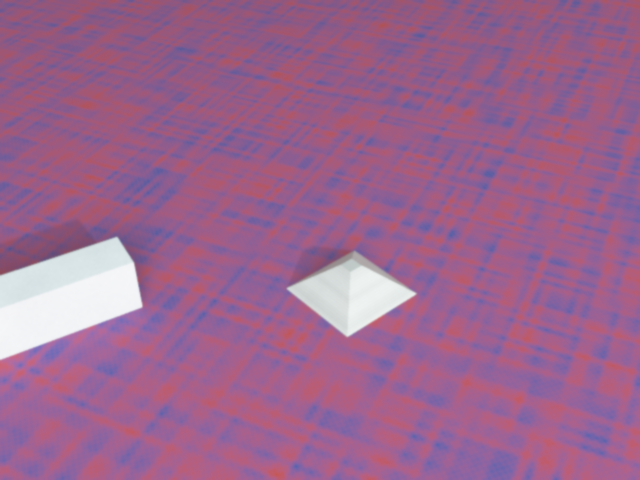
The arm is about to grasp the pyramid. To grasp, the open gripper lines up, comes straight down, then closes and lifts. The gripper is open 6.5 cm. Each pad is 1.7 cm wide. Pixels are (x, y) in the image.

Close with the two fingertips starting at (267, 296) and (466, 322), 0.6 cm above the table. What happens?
It slips out of the fingers as they lift.
